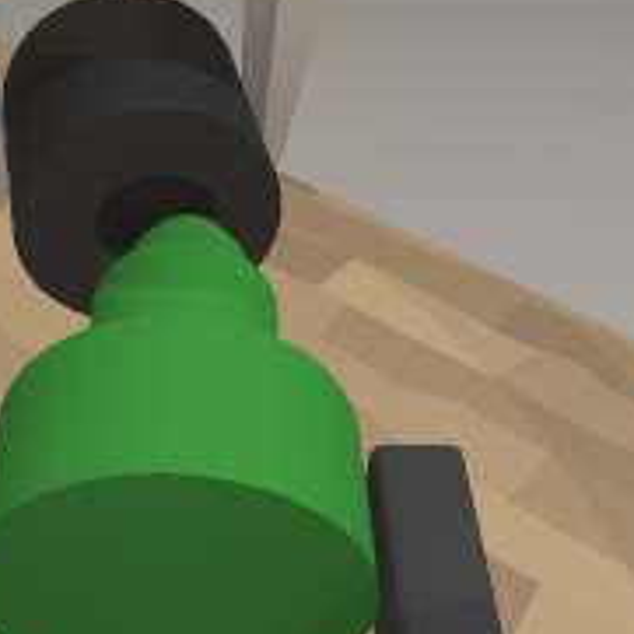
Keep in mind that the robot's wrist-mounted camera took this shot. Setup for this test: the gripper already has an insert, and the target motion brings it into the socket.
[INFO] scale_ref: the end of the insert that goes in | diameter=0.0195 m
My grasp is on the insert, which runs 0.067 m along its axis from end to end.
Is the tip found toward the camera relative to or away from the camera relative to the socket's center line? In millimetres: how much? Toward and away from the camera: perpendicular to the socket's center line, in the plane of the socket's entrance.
toward, 1.4 mm
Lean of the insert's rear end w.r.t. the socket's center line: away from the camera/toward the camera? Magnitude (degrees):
toward, 5 deg
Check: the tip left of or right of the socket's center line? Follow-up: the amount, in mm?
right, 4.3 mm
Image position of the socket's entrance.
[157, 229]
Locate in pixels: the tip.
[188, 250]
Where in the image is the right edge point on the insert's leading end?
[230, 244]
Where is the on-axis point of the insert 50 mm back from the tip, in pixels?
[176, 489]
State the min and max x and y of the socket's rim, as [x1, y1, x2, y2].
[94, 178, 217, 276]
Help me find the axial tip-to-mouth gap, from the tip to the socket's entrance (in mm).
8.5 mm
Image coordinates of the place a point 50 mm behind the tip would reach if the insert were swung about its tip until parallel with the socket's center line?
[252, 499]
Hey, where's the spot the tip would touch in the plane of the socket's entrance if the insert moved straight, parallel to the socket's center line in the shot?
[180, 217]
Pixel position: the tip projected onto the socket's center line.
[164, 262]
